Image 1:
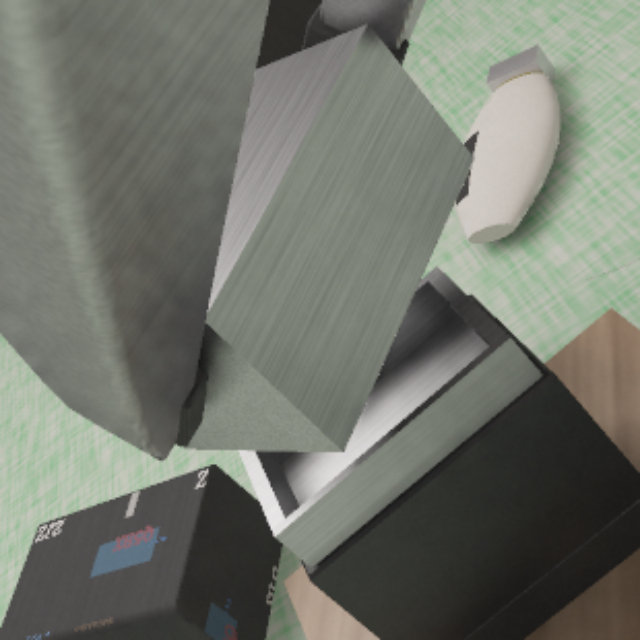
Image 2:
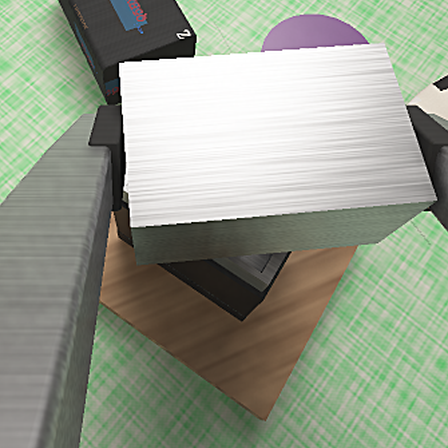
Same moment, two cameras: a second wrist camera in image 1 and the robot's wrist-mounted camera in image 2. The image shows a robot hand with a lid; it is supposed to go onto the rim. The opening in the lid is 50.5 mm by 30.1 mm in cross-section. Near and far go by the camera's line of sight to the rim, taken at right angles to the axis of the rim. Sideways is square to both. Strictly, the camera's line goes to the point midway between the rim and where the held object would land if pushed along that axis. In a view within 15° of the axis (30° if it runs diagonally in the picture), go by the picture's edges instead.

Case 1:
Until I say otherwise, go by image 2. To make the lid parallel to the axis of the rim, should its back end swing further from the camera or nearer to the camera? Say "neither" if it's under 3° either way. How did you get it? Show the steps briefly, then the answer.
If it were straight, the lid would be seen about 23° from end-on
It's seen about 23° from end-on
Its back end leans 23 - 23 = 0°
Answer: neither
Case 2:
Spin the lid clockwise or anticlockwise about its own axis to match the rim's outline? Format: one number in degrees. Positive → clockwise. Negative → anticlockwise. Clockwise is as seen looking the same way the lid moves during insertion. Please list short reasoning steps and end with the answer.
Across its lower end, its midline runs from (131, 193) to (357, 173)
Matched to the rim, that would run from (151, 126) to (350, 247)
So it's rolled about 40° anticlockwise
Answer: +40
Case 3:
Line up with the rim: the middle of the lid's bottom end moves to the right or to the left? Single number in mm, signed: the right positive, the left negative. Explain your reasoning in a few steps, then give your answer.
Lower end at (245, 183), rim at (216, 191)
Gap along the axis ≈ 17.4 mm
Pushed straight on, it lands at (236, 207)
Its miss has a component of 24.0 px to the right
Scale that way ≈ 3.73 px/mm
Offset = 24.0 / 3.73 = 6.4 mm
Answer: -6.4
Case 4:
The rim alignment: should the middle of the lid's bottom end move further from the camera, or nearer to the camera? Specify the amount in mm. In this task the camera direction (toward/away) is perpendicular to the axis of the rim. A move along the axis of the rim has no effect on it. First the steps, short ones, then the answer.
Image 2: lower end at (245, 183), rim at (216, 191)
Image 1: lower end at (330, 306), rim at (359, 394)
Let g be the gap along the axis, d the offset away from image 2's camera, and s the offset to the right in image 2
s ≈ 6.4 mm
In image 2 it looks 3.7 mm out along the axis: 0.37 g + 0.93 d - 0.06 s = 3.7
In image 1 it looks 13.1 mm out along the axis: 0.81 g + 0.58 d + 0.07 s = 13.1
Solving: g = 17.4 mm, d = -2.5 mm
Answer: 2.5 mm further
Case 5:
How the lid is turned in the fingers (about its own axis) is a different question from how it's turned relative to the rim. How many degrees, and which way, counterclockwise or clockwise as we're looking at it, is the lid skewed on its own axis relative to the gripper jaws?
5 degrees counterclockwise
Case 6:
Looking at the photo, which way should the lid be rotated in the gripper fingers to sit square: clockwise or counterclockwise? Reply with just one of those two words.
clockwise
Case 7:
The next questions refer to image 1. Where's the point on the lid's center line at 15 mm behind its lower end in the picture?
(272, 245)
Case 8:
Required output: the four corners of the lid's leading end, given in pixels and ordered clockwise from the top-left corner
(320, 198), (475, 159), (345, 453), (187, 450)
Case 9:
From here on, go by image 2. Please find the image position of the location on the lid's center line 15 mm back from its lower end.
(255, 158)
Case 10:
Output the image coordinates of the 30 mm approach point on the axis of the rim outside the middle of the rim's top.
(229, 143)
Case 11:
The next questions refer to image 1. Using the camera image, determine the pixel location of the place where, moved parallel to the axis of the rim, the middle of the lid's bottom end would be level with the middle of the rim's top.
(392, 370)
